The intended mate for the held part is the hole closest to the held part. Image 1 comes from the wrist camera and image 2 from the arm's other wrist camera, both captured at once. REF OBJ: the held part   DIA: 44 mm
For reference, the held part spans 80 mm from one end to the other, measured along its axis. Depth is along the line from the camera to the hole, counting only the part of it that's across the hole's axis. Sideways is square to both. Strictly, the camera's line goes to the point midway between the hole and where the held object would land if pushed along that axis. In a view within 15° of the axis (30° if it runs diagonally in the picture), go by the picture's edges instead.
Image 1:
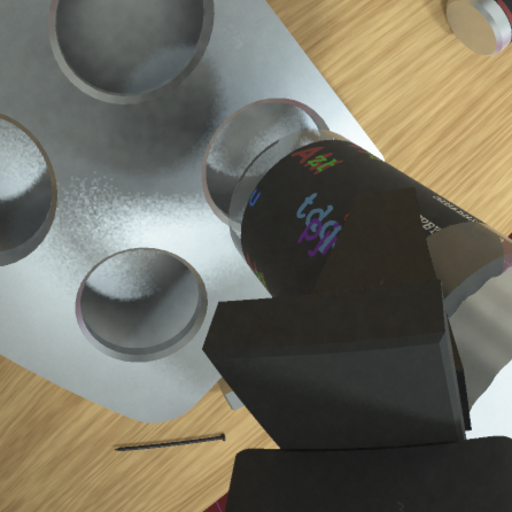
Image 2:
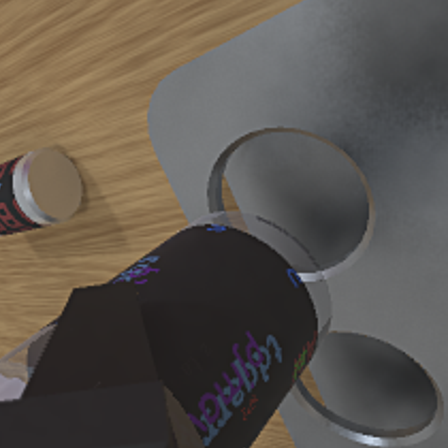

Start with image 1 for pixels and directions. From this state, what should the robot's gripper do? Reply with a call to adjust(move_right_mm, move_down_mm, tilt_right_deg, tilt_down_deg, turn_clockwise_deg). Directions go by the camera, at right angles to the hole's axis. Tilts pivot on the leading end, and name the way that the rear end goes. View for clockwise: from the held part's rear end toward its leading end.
adjust(4.3, 4.0, -4, -4, 0)
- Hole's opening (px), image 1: [271, 169]
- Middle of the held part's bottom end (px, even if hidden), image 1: [299, 202]
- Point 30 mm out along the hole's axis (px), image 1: [308, 204]
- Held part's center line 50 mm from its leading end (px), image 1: [417, 305]
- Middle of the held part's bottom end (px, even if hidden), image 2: [246, 289]
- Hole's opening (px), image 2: [283, 210]
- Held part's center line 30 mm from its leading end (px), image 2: [181, 354]
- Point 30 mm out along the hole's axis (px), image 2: [240, 262]
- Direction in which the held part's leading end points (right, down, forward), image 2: [0.62, -0.45, 0.64]
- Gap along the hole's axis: 34 mm
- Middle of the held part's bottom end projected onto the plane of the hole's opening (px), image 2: [294, 226]
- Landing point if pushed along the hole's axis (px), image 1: [258, 161]

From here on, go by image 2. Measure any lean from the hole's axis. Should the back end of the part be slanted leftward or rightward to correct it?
It should be slanted rightward.

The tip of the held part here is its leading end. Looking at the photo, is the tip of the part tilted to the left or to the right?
To the right.
